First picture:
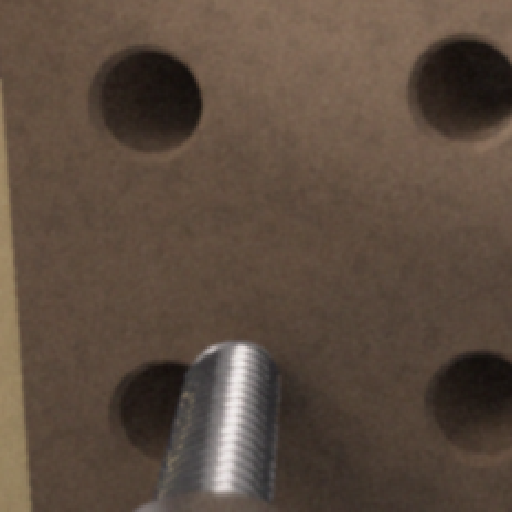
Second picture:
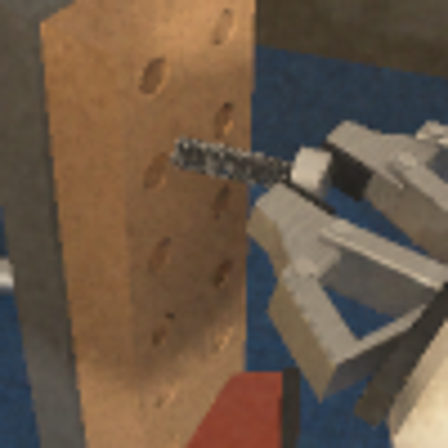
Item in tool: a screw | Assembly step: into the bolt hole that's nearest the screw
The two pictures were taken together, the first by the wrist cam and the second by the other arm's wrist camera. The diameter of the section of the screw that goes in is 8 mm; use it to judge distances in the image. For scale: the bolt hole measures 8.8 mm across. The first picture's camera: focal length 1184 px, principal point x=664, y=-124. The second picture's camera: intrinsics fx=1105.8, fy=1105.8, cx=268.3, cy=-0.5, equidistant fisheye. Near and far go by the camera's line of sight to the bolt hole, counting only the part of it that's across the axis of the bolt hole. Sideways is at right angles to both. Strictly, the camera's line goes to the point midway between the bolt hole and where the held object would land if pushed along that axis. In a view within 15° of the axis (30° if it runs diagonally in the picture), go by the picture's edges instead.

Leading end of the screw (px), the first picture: x=232, y=384
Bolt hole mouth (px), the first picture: x=167, y=417
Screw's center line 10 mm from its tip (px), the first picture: x=222, y=446
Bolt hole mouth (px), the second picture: x=157, y=173
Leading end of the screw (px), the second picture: x=177, y=151
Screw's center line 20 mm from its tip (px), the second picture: x=258, y=169
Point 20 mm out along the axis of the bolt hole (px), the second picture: x=226, y=205
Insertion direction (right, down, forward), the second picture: [-0.83, -0.30, 0.47]
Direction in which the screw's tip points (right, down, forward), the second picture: [-0.96, -0.18, 0.23]
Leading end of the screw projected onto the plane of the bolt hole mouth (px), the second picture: x=173, y=149
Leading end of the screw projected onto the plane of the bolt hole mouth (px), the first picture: x=238, y=377

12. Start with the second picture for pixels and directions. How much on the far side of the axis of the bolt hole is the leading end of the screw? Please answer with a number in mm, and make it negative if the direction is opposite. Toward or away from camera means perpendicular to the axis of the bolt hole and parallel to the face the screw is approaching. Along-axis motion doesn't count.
+2.1

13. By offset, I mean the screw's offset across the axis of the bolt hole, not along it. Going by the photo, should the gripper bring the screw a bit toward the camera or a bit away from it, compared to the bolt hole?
A bit toward the camera, 2.1 mm.

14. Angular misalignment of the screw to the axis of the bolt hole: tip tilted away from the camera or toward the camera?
Toward

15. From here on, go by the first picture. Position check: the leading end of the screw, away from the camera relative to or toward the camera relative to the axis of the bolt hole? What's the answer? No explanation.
Toward

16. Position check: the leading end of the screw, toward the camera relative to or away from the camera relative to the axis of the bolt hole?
Toward
